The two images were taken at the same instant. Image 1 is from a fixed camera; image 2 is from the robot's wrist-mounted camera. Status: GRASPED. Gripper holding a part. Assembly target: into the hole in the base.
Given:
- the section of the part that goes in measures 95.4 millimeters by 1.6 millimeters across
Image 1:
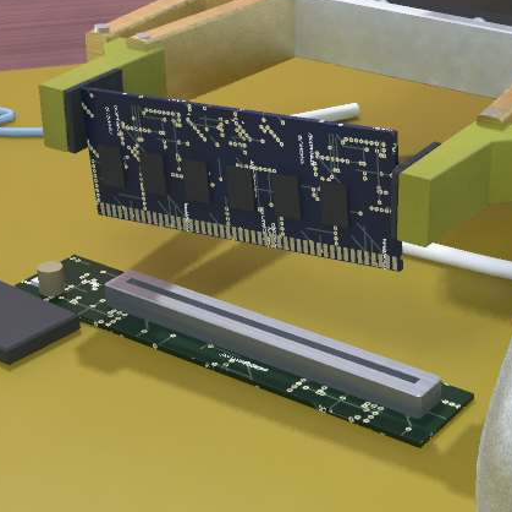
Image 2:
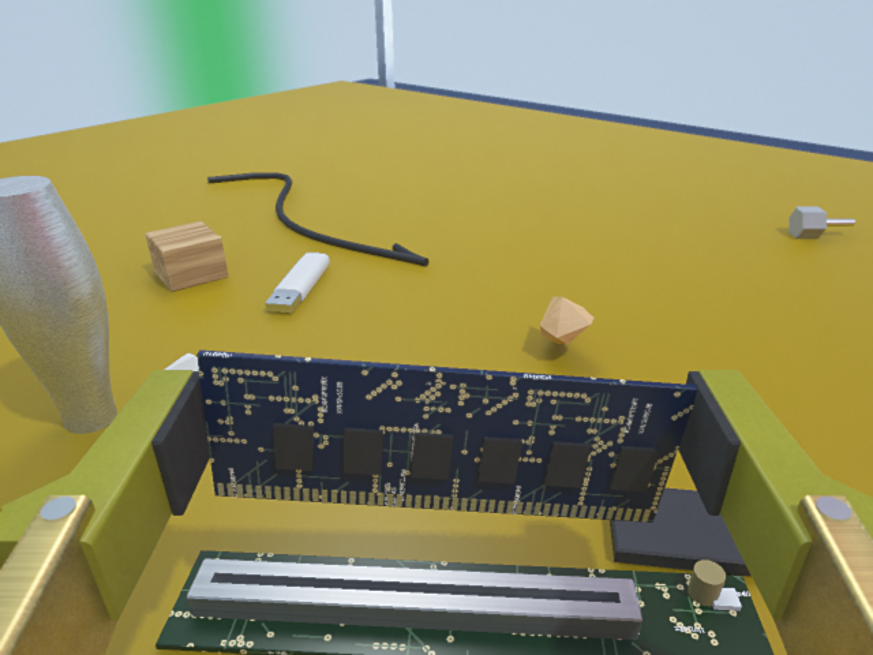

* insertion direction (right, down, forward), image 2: [0.00, 0.86, 0.50]
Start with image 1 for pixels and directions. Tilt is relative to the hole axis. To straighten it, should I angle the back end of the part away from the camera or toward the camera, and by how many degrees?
Toward the camera, 3 degrees
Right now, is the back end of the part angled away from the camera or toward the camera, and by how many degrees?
Away from the camera, 3 degrees
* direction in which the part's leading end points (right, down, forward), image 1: [0.03, 0.90, 0.44]
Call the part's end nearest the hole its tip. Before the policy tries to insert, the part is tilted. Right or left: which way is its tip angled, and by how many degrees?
Right, 4 degrees
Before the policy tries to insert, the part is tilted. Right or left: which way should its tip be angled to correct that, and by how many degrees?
Left, 4 degrees
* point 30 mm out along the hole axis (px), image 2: (409, 493)
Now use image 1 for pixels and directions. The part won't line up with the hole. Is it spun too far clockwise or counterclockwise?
It's spun 3° too far counterclockwise.
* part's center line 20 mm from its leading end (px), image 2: (444, 436)
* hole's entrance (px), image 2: (412, 587)
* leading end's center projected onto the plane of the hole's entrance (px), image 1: (244, 323)
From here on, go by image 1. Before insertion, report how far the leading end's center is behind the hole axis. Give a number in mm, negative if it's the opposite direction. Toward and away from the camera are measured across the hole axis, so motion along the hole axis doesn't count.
+2.5
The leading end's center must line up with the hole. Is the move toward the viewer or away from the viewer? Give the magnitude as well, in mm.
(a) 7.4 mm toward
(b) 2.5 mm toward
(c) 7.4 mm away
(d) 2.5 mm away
b
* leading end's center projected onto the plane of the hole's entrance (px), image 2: (437, 583)
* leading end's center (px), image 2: (437, 507)
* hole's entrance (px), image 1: (264, 327)
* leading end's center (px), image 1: (242, 240)
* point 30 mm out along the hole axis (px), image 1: (262, 227)
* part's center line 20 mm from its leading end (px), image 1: (235, 169)
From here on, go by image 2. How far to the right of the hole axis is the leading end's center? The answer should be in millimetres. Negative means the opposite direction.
+6.0
